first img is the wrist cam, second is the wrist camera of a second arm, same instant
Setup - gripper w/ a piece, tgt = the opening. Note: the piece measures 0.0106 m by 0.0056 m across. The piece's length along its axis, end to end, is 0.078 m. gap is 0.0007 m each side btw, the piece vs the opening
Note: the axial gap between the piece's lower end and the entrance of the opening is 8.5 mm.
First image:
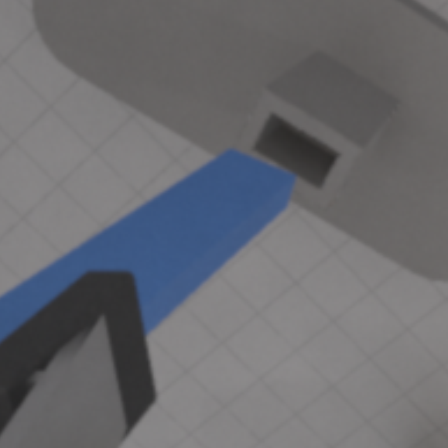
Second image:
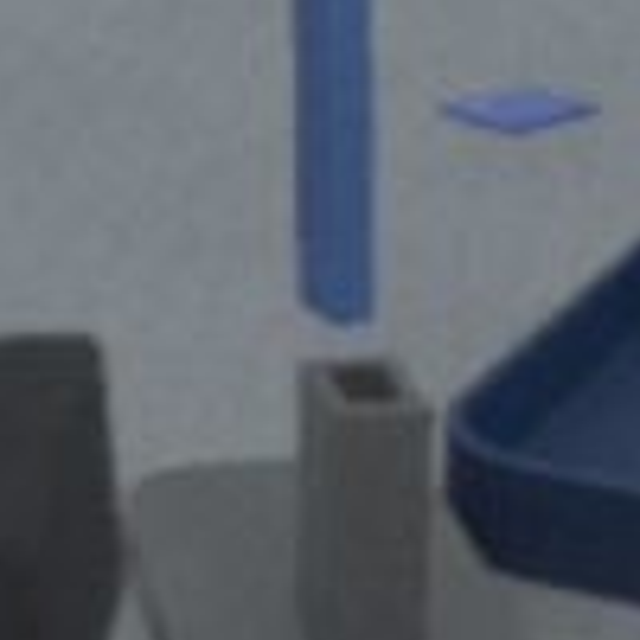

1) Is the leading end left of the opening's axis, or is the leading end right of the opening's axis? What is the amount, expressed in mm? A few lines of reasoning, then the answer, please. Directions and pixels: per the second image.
Leading end at [335, 313], opening at [364, 382]
Gap along the axis ≈ 8.5 mm
Pushed straight in, it lands at [334, 378]
Its miss has a component of 30.8 px left
Scale that way ≈ 8.25 px/mm
Offset = 30.8 / 8.25 = 3.7 mm
=> 3.7 mm left

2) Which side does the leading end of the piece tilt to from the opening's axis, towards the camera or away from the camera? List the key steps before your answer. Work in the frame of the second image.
If it were straight, the piece would be seen about 69° from end-on
It's seen about 72° from end-on
Its rear end leans 72 - 69 = 3° away from the camera, so its leading end points towards the camera
=> Towards

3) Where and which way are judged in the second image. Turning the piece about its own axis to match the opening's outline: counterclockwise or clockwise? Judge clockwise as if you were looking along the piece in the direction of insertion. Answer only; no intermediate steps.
Clockwise

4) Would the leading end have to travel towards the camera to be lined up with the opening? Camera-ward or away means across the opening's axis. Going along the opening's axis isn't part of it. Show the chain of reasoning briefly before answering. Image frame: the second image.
The second image: leading end at [335, 313], opening at [364, 382]
The first image: leading end at [260, 177], opening at [295, 151]
Let g be the gap along the axis, d the offset away from the second image's camera, and s the offset to the right in the second image
s ≈ -3.7 mm
In the second image it looks 8.2 mm out along the axis: 0.92 g + 0.39 d = 8.2
In the first image it looks -1.0 mm across the axis (down is positive): -1.0 d - 0.01 s = -1.0
Solving: g = 8.5 mm, d = 1.0 mm
=> Yes
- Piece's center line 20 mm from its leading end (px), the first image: [208, 217]
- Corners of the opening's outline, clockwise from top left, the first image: [271, 112], [339, 154], [319, 189], [251, 149]
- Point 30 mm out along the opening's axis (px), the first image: [236, 210]
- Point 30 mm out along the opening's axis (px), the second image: [370, 144]
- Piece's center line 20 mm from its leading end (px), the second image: [333, 151]
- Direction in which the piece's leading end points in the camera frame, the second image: [0.00, 0.96, 0.29]
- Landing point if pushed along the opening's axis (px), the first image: [275, 162]

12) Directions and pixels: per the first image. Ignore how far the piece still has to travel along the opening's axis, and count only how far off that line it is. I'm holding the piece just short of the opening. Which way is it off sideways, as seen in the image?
Left.

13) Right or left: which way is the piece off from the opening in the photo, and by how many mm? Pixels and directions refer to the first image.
Left, 3.4 mm
